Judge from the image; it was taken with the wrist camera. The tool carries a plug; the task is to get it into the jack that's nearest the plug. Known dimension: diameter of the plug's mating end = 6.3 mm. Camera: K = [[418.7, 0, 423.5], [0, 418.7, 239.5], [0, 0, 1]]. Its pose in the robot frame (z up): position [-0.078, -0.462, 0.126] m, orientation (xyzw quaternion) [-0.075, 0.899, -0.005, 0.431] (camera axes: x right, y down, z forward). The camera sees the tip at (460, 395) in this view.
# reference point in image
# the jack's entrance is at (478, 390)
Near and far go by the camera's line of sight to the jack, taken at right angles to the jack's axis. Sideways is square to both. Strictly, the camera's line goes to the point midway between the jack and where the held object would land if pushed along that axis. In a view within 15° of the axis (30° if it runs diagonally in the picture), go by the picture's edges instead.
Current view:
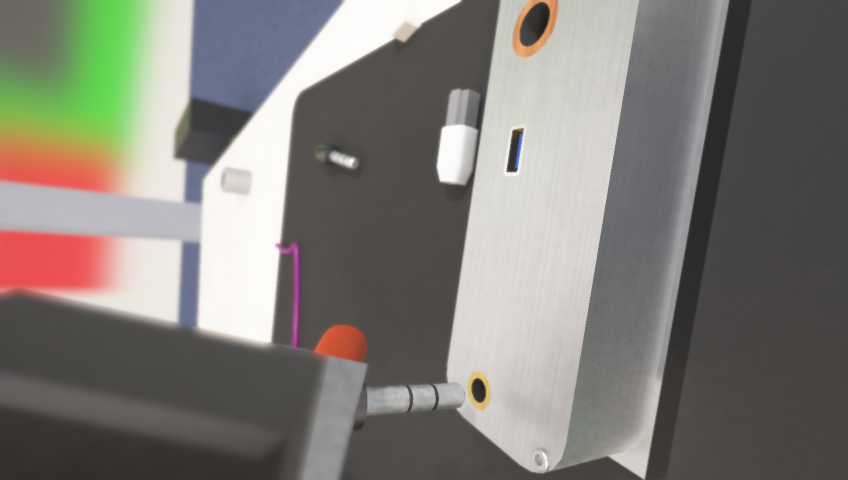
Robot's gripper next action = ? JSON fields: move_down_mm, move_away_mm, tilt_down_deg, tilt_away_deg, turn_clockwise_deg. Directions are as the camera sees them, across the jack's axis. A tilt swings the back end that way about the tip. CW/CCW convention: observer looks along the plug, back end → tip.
{"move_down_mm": -0.7, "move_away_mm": 3.7, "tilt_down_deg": 2, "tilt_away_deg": 0, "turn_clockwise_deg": 0}

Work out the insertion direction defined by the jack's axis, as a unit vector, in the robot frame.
[-0.15, 0.00, -0.99]

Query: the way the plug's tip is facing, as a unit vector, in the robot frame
[-0.17, 0.04, -0.99]

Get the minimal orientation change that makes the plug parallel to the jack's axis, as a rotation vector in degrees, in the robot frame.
[-2, -1, 0]

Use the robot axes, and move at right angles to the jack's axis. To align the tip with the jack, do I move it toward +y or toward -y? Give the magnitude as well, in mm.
+y, 1.1 mm
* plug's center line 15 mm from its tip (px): (412, 398)
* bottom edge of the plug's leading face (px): (461, 403)
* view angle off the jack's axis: 53 degrees
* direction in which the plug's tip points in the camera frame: [0.86, 0.13, 0.49]
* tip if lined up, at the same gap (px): (452, 393)
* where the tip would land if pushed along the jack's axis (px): (486, 392)
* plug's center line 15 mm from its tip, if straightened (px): (412, 400)
